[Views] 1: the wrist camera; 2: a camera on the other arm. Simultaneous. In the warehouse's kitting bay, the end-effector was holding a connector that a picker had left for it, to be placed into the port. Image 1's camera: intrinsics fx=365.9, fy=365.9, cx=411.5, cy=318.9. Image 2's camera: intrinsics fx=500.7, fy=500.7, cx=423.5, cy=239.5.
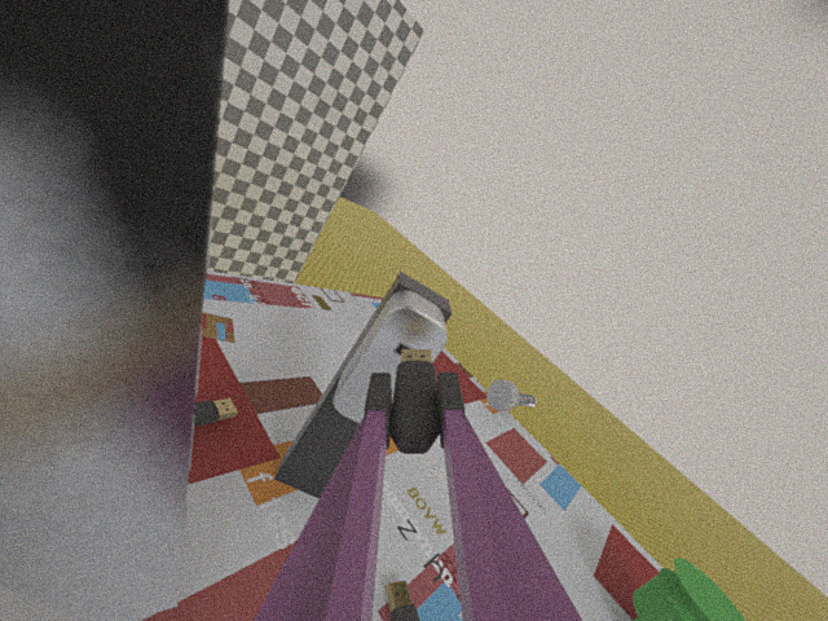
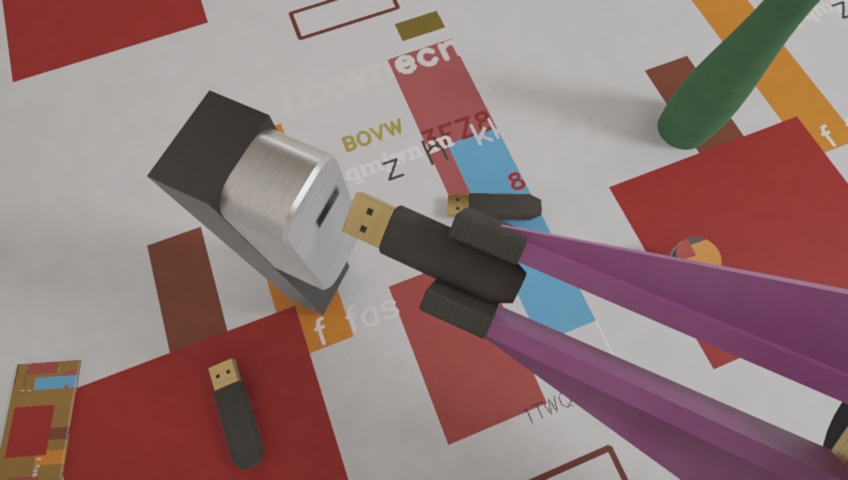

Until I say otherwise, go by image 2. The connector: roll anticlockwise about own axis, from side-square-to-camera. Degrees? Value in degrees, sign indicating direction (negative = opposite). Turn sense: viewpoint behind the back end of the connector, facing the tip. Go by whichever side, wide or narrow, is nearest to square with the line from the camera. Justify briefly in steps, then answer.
Across its tip, its midline runs from (344, 230) to (358, 191)
Square to the camera, that would run from (342, 230) to (360, 191)
So it's rolled about 15° anticlockwise
Answer: 15
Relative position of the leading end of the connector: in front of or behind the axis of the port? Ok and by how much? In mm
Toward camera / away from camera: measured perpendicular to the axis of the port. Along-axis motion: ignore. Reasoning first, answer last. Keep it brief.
Image 2: tip at (351, 211), port at (327, 207)
Image 1: tip at (416, 354), port at (409, 354)
Let g be the gap along the axis, d the offset away from image 2's camera, and s the offset downward in image 2
s ≈ -1.7 mm
In image 2 it looks 6.4 mm out along the axis: 0.94 g + 0.35 d = 6.4
In image 1 it looks 0.0 mm out along the axis: 0.48 g + 0.85 d - 0.2 s = 0.0
Solving: g = 8.8 mm, d = -5.4 mm
Answer: 5.4 mm in front
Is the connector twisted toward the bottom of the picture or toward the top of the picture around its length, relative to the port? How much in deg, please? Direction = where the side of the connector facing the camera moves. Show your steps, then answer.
Across its tip, its midline runs from (344, 230) to (358, 191)
Matched to the port, that would run from (341, 229) to (361, 193)
So it's rolled about 33° toward the bottom of the picture
Answer: 33 degrees down
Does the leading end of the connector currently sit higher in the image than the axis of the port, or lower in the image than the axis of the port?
higher
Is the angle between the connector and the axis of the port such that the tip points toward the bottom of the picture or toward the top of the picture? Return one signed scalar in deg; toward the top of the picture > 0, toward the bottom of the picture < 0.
1
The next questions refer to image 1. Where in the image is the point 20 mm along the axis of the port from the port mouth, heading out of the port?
(409, 379)
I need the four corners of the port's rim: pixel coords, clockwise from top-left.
(400, 343), (424, 356), (418, 364), (394, 351)
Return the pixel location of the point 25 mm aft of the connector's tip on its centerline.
(415, 390)
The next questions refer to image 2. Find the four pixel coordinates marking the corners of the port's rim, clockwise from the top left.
(336, 186), (339, 193), (319, 227), (315, 221)
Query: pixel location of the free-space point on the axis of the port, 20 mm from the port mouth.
(388, 233)
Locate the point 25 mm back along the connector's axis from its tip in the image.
(431, 247)
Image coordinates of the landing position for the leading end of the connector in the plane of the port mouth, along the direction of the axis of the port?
(323, 199)
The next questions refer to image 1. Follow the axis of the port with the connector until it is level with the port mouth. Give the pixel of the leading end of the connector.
(416, 344)
